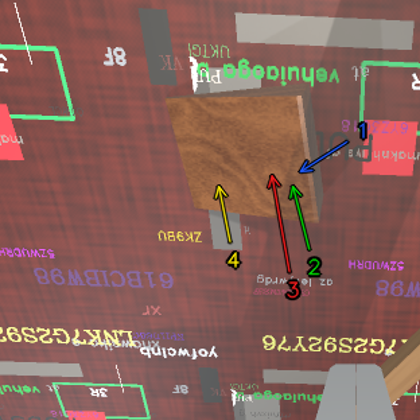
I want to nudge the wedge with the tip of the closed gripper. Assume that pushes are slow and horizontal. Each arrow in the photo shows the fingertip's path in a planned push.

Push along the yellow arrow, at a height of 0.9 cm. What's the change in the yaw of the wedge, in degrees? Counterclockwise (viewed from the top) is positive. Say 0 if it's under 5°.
-14
